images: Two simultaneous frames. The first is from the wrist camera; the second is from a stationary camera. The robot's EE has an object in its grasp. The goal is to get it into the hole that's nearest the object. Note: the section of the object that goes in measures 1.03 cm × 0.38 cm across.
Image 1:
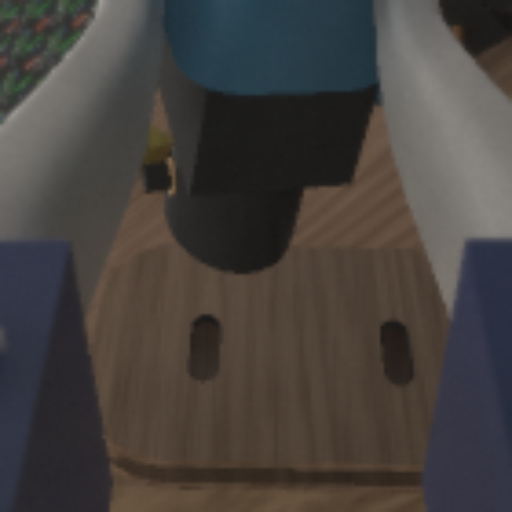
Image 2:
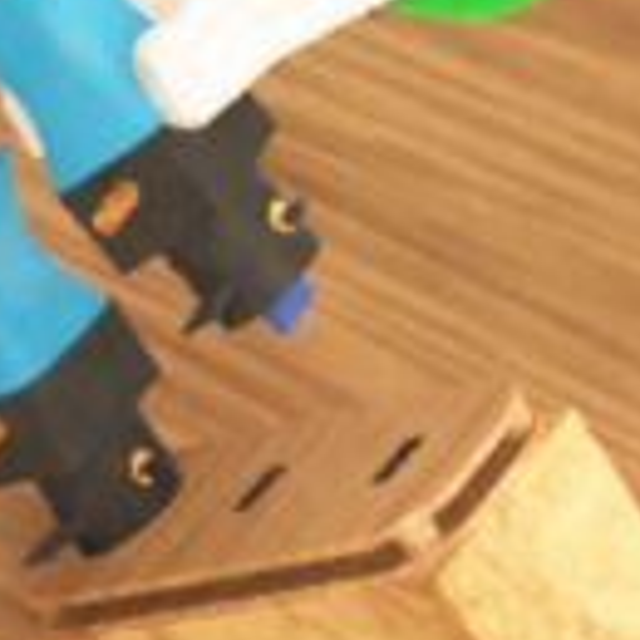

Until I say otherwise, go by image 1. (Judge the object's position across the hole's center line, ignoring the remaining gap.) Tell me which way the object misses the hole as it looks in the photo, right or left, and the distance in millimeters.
Right, 1.9 millimeters
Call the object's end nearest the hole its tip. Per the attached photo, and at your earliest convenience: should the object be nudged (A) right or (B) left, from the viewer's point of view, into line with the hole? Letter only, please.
B
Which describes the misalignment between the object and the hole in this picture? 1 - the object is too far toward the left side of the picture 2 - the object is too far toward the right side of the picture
2
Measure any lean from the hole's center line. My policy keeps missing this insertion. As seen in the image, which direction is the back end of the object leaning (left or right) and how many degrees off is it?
Right, 7 degrees
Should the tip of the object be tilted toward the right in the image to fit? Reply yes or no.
yes
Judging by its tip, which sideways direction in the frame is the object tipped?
Left
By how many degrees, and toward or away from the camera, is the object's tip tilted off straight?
4 degrees, toward the camera.
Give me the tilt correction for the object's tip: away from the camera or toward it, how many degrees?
Away from the camera, 4°
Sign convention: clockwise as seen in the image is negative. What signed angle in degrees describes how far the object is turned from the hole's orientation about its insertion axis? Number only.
15
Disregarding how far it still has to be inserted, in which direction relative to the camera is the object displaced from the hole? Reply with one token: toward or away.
toward
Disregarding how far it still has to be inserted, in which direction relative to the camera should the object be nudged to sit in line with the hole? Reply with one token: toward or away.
away
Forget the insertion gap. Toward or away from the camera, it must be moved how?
Away from the camera
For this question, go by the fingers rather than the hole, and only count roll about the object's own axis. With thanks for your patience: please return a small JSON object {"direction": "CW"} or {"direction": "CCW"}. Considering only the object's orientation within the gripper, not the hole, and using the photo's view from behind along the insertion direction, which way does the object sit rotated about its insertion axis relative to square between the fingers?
{"direction": "CCW"}
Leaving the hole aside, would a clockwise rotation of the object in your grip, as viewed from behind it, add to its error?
No
